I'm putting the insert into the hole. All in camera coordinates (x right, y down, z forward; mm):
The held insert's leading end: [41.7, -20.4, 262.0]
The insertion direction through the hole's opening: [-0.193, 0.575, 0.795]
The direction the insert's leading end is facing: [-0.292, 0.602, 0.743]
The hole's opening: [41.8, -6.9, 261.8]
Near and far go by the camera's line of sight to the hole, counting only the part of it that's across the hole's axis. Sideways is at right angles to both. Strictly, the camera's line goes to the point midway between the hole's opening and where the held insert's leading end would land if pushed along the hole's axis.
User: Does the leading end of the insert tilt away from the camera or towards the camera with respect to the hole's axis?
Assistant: towards
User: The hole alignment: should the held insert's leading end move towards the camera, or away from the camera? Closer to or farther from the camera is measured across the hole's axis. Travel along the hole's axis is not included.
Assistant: towards
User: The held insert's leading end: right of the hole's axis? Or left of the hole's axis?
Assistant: left
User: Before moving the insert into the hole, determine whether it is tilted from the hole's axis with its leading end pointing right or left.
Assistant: left
